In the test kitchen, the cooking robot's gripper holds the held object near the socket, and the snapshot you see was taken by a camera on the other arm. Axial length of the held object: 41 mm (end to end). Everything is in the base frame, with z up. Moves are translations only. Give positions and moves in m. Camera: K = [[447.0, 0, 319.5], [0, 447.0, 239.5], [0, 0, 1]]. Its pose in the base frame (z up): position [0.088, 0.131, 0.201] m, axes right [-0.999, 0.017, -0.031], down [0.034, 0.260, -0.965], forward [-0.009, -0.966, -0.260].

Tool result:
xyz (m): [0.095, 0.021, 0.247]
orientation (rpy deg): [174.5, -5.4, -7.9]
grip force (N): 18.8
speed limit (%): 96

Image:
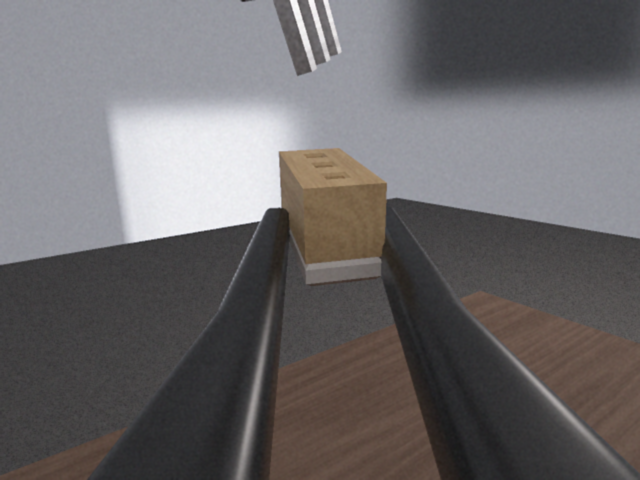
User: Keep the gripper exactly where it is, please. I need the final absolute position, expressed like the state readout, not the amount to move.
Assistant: [0.095, 0.021, 0.247]
